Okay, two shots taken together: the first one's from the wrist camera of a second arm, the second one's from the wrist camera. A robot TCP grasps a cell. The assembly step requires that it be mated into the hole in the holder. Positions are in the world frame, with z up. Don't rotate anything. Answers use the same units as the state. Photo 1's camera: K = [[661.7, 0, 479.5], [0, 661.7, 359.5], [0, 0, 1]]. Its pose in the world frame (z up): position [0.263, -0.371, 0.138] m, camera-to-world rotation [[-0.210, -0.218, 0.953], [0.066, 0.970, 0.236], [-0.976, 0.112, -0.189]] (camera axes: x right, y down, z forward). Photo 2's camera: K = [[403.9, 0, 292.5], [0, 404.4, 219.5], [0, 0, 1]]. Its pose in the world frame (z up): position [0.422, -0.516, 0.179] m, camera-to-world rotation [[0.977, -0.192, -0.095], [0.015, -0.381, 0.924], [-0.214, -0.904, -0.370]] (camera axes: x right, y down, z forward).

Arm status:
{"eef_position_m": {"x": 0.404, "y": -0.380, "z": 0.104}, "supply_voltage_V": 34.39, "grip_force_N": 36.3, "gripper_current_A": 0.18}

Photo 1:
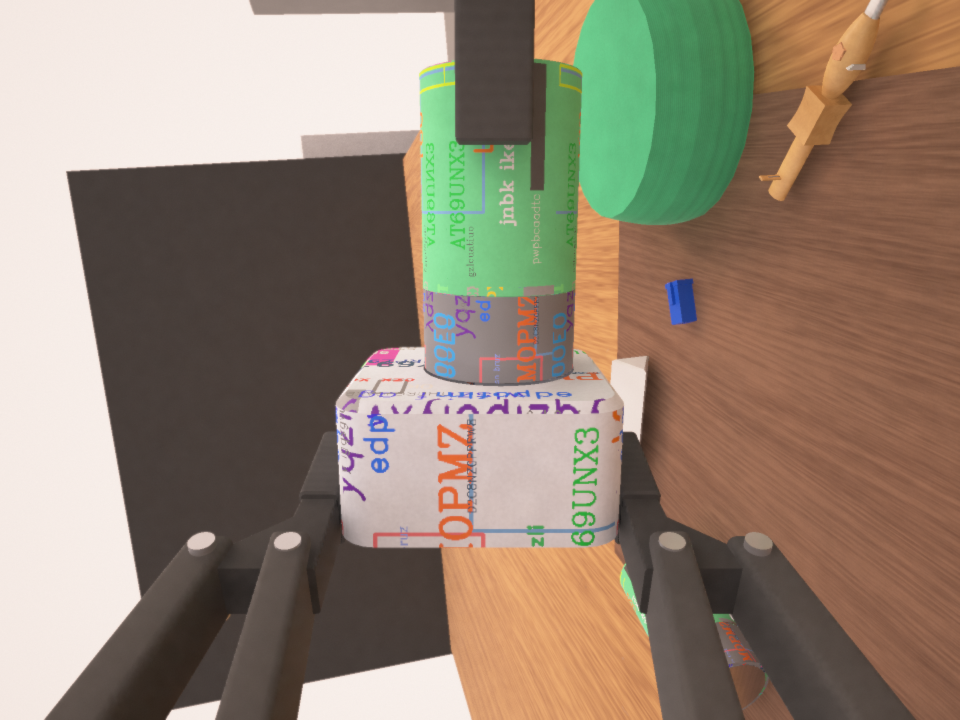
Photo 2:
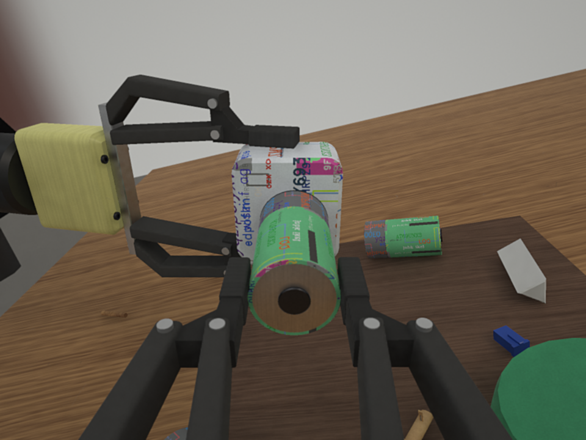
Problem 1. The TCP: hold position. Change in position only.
{"x": 0.000, "y": 0.000, "z": 0.000}
